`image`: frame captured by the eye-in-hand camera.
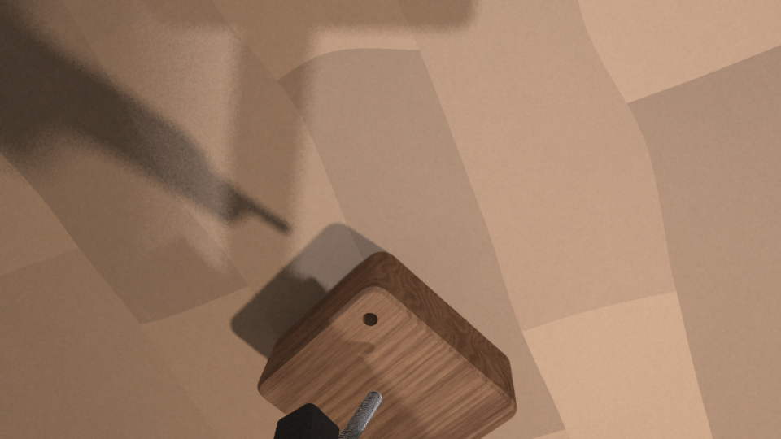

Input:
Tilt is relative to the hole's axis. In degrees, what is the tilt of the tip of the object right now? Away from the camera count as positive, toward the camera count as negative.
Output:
+9°
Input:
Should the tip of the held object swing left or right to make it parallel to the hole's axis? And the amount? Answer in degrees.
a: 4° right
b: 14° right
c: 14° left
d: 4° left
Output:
c
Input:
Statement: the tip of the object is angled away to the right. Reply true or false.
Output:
true
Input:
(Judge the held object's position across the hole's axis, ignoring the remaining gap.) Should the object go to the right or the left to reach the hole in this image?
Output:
The left
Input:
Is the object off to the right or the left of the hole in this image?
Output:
The right
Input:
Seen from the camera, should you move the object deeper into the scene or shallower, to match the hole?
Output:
Shallower
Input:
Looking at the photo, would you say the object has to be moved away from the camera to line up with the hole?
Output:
No
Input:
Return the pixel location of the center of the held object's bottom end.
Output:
[375, 397]
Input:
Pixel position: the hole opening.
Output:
[370, 319]
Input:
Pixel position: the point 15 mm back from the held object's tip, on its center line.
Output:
[353, 429]
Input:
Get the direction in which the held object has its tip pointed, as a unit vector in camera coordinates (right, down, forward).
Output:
[0.30, -0.21, 0.93]
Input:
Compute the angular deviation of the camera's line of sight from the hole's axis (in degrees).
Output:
35°
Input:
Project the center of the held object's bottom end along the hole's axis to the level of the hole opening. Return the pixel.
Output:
[385, 333]
